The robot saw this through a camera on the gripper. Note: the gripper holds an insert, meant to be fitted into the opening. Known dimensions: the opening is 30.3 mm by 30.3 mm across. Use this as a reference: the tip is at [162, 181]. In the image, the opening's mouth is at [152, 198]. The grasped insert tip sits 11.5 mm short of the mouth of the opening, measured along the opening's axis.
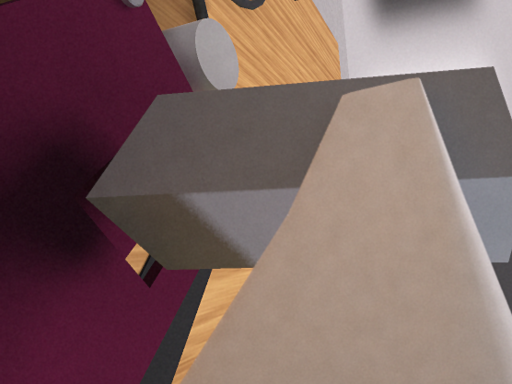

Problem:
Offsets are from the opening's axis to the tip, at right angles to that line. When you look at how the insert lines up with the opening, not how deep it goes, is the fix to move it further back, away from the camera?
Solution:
Yes

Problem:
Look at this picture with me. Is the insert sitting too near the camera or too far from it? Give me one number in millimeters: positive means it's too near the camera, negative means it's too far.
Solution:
+10.0 mm

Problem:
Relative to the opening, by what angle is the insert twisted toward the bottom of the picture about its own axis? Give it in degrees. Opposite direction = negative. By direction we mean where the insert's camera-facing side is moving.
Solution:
12

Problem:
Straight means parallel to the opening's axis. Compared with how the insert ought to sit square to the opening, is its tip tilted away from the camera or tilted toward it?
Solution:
Toward it

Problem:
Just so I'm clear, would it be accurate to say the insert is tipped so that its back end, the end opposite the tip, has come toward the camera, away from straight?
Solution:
No

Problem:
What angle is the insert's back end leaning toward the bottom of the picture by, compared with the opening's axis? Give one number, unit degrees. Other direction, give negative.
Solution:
5

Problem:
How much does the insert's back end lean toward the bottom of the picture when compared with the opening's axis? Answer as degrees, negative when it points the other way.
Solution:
5

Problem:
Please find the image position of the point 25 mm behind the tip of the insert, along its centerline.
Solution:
[268, 176]

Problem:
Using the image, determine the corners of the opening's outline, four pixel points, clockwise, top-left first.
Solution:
[72, 195], [154, 118], [204, 200], [149, 288]

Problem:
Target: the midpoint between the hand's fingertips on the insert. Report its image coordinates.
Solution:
[400, 143]

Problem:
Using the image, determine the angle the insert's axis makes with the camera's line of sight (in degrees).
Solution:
54

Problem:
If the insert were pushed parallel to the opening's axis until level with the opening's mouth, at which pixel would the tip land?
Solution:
[118, 188]

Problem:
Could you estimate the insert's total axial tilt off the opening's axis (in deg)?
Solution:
6
